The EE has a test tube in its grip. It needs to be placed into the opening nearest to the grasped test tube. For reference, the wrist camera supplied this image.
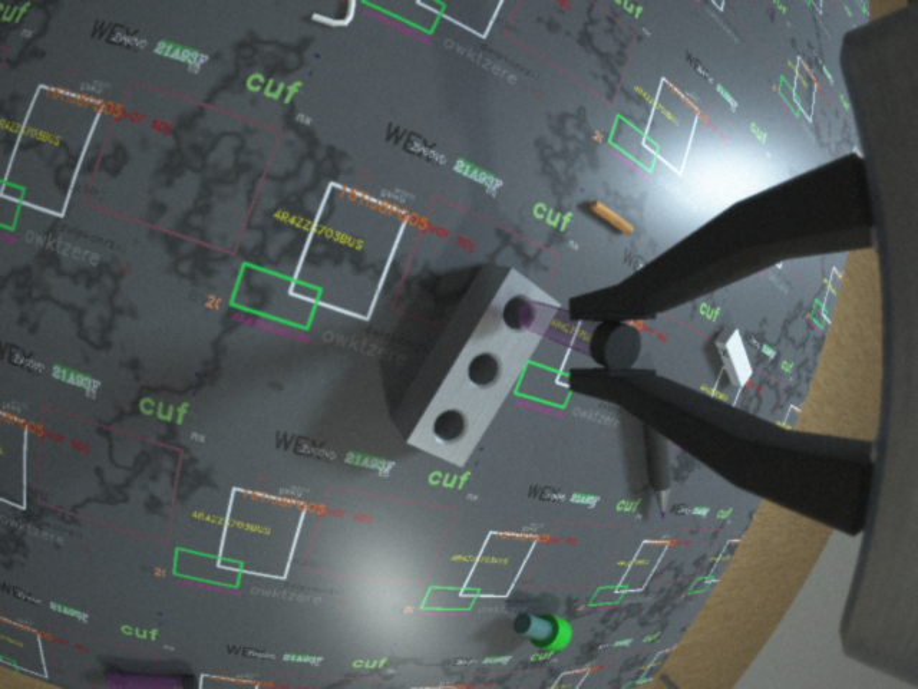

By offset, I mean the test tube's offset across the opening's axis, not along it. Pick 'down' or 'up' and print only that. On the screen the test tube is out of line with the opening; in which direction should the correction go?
down
